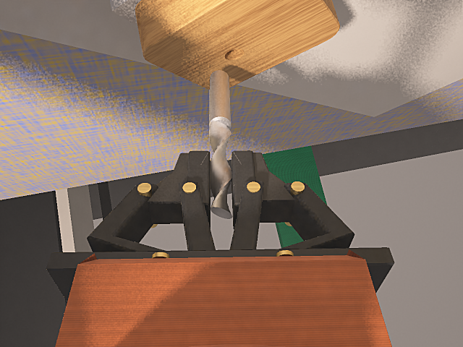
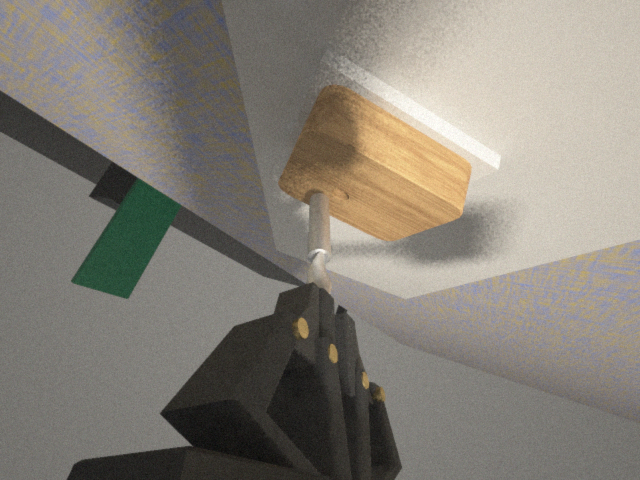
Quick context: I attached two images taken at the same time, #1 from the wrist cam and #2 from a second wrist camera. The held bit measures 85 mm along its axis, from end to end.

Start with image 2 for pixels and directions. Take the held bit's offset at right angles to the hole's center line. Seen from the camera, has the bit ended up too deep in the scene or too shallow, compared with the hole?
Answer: Too shallow
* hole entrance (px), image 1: (234, 54)
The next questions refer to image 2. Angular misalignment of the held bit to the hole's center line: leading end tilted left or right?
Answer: left
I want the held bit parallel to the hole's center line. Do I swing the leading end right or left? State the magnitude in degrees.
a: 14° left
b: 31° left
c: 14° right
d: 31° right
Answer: c
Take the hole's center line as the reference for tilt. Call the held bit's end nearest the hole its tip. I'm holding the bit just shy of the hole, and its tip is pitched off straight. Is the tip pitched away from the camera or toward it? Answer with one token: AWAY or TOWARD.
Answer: AWAY
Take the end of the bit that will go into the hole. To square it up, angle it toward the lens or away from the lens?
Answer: Toward the lens
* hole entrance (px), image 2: (339, 194)
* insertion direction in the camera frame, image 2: [0.34, -0.89, 0.30]
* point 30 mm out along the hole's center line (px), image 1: (247, 109)
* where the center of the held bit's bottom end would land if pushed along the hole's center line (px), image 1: (215, 60)
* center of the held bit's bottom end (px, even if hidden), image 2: (319, 199)
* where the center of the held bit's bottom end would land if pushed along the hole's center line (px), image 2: (325, 184)
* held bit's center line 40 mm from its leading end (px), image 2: (319, 262)
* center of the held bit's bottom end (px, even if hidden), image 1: (219, 77)
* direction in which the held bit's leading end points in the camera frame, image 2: [0.00, -0.71, 0.70]
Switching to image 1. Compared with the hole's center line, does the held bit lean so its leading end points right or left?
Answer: right
